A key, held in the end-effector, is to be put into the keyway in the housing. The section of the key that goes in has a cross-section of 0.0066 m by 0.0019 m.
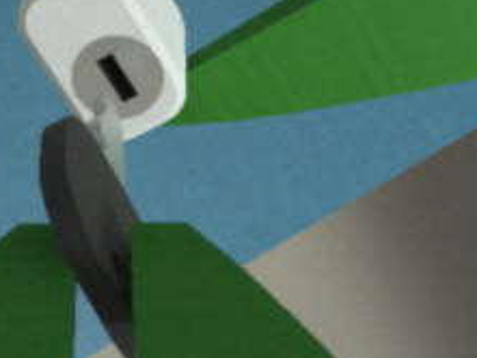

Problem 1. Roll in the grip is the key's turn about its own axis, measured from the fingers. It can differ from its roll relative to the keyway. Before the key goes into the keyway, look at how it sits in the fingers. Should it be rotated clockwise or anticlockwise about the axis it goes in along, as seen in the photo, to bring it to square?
It should be rotated clockwise.

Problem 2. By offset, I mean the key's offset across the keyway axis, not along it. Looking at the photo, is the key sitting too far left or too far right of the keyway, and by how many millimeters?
Too far left, 1.4 mm

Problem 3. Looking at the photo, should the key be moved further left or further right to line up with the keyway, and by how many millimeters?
Further right, 1.4 mm

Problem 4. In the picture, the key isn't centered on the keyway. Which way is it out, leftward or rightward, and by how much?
Leftward, 1.4 mm

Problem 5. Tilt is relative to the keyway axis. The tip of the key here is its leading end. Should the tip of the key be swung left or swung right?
It should be swung right.

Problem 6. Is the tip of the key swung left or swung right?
It's swung left.

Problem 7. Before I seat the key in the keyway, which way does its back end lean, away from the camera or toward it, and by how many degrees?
Toward the camera, by 2 degrees.

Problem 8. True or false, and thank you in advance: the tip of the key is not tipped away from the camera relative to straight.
False

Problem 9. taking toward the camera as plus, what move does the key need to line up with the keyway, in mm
-0.8 mm
